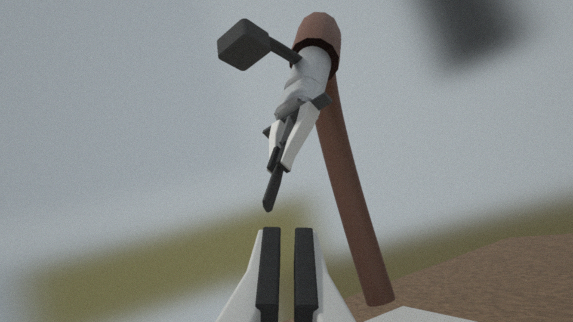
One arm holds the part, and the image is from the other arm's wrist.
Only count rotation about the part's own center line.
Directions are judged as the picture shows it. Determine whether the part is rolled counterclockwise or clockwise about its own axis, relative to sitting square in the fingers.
Clockwise
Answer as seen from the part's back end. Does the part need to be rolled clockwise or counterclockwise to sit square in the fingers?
Clockwise
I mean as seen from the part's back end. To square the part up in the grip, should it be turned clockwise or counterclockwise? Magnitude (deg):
22 deg clockwise
